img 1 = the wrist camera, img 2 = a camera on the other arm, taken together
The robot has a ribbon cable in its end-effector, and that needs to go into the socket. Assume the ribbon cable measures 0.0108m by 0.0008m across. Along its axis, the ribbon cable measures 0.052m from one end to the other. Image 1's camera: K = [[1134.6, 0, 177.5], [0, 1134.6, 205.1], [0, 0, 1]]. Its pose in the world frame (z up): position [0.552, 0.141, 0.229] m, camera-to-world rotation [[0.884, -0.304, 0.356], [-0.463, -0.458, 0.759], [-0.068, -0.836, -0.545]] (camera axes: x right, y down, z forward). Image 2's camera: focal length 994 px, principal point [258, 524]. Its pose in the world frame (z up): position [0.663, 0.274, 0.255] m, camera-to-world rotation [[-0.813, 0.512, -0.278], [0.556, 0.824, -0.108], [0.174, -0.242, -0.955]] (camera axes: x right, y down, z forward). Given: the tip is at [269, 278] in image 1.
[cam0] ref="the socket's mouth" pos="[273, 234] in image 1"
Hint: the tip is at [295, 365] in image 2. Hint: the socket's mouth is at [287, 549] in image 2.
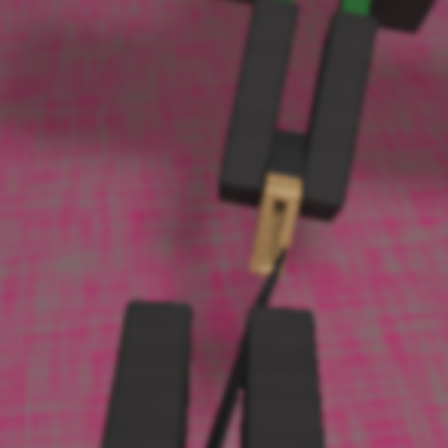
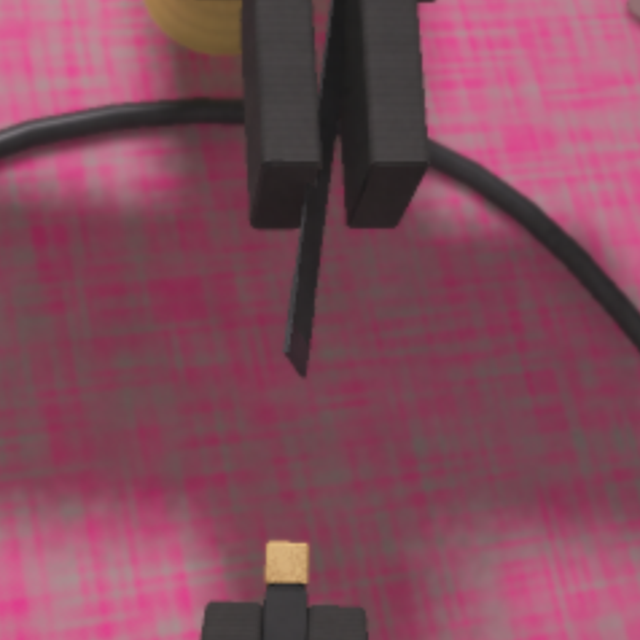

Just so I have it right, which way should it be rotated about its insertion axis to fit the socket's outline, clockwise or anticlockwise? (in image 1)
Anticlockwise
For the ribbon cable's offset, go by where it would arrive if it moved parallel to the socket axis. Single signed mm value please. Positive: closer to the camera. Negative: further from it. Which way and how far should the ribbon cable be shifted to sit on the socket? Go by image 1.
-6.1
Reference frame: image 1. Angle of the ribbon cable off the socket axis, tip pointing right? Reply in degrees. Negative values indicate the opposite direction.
5
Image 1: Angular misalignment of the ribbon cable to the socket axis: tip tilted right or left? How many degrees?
Right, 5°
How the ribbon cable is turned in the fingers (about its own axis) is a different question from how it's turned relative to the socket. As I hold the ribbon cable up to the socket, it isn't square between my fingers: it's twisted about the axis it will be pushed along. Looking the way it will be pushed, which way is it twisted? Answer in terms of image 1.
Clockwise
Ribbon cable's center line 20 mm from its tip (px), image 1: [242, 360]
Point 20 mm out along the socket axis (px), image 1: [263, 304]
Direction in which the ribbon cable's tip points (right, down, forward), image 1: [0.23, -0.42, 0.88]
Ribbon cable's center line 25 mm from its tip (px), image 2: [318, 183]
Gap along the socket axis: 23.2 mm
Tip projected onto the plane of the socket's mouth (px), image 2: [288, 543]
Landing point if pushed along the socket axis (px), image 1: [280, 199]
